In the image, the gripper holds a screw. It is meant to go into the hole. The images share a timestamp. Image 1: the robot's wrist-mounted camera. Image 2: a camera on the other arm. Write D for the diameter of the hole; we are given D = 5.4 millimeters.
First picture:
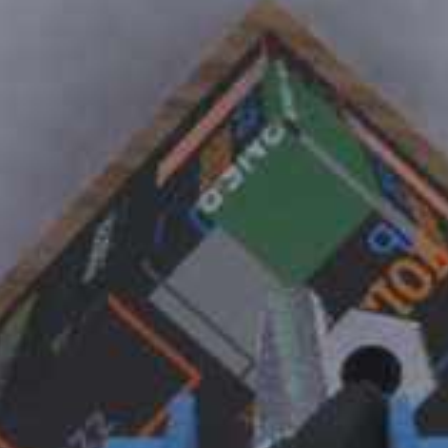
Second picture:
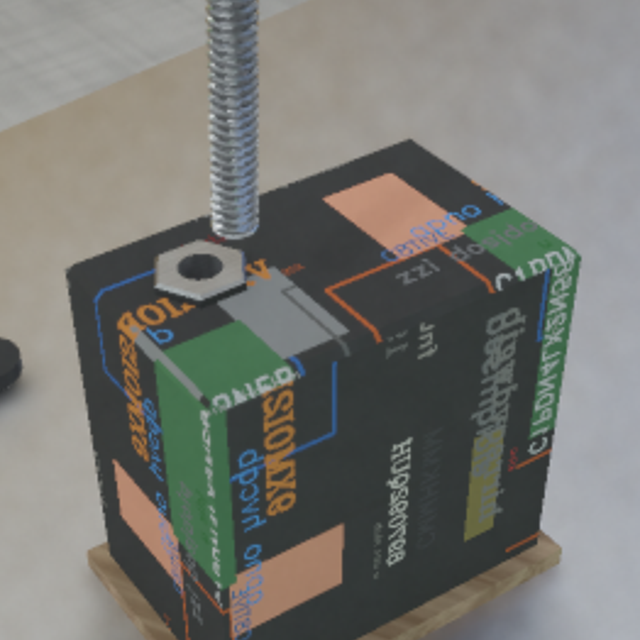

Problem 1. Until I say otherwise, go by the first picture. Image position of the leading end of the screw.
(291, 313)

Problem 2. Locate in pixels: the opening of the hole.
(371, 374)

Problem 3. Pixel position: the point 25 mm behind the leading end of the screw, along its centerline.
(292, 428)

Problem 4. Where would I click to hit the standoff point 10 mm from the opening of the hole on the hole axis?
(381, 416)

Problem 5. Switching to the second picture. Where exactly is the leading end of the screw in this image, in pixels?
(234, 226)

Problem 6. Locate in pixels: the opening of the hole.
(199, 266)

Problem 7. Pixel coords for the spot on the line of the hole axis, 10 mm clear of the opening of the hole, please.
(194, 190)

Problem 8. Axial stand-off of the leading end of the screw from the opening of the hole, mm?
12.1 mm

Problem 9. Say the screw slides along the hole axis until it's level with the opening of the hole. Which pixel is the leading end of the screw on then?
(239, 322)

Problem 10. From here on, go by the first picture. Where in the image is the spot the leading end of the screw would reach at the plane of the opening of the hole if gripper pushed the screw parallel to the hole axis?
(286, 270)

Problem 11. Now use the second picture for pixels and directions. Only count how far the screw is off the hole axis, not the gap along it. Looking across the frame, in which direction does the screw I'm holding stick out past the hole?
To the right.

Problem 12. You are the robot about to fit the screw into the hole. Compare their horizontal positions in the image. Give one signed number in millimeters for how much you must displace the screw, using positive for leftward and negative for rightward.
+4.1 mm

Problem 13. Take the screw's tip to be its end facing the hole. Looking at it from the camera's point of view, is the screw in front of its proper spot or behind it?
front

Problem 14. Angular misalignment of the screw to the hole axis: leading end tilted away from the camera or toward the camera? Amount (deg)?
away, 1.1°
